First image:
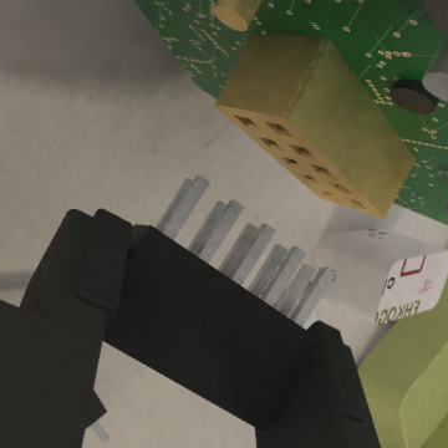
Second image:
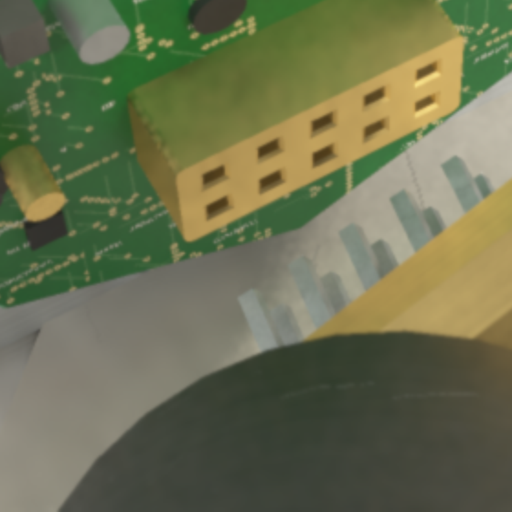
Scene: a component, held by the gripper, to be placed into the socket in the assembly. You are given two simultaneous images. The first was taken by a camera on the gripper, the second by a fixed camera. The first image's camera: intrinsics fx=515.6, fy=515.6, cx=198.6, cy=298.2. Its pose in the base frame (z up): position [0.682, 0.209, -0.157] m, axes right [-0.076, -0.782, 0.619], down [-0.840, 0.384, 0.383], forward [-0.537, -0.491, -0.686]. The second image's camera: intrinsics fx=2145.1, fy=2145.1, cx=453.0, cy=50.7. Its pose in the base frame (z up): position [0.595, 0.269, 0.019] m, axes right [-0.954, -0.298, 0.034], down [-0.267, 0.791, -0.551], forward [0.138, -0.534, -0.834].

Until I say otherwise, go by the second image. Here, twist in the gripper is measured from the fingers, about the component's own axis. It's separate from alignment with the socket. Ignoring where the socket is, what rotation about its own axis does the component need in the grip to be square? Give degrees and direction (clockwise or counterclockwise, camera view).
2° clockwise

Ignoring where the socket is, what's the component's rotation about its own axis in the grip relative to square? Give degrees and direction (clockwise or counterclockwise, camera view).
2° counterclockwise

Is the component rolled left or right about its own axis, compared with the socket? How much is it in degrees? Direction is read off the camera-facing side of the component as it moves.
left, 28°

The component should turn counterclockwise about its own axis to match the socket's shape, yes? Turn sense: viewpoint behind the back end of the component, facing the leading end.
no

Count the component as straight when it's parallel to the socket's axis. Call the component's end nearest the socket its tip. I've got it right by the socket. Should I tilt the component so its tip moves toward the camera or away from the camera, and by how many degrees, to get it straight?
Tip toward the camera, 2°

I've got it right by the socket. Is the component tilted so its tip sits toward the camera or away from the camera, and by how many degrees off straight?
Tip away from the camera, 2°

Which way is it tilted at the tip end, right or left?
right

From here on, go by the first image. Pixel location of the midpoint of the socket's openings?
(306, 166)

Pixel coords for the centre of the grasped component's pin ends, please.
(261, 226)

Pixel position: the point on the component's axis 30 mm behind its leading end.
(181, 352)

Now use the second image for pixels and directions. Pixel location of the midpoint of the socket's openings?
(324, 139)

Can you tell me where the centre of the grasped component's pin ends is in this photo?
(363, 237)

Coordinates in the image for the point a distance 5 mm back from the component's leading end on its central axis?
(378, 269)

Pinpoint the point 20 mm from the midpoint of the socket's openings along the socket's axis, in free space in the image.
(400, 255)

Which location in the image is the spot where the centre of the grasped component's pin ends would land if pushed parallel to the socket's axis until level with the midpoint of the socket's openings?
(307, 151)

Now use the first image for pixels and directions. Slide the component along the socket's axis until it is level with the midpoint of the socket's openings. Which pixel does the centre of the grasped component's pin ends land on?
(296, 159)

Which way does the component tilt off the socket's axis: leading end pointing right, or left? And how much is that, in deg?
right, 4°

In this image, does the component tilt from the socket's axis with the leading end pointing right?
yes
